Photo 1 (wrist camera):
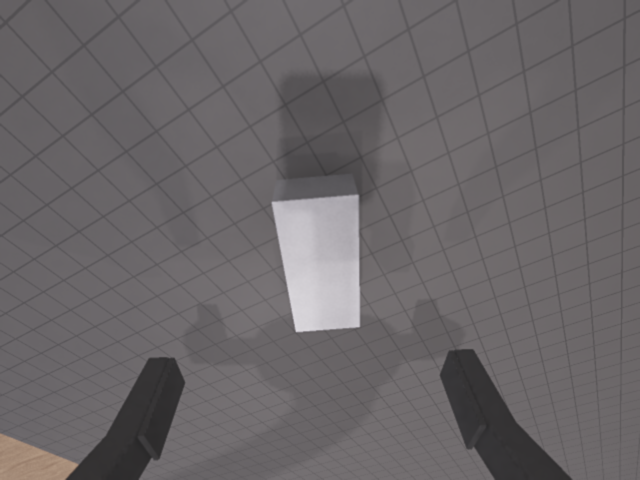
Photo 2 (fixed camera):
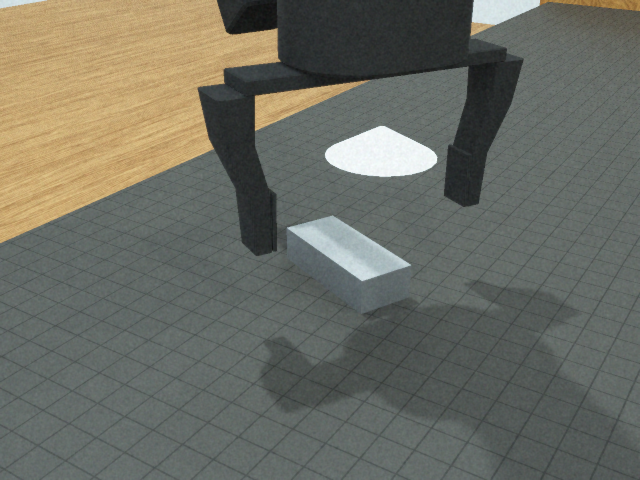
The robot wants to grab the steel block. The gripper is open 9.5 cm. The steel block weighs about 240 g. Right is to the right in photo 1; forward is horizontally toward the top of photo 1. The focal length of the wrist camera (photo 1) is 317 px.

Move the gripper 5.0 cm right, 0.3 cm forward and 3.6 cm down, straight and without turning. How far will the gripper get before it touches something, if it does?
About 4.9 cm
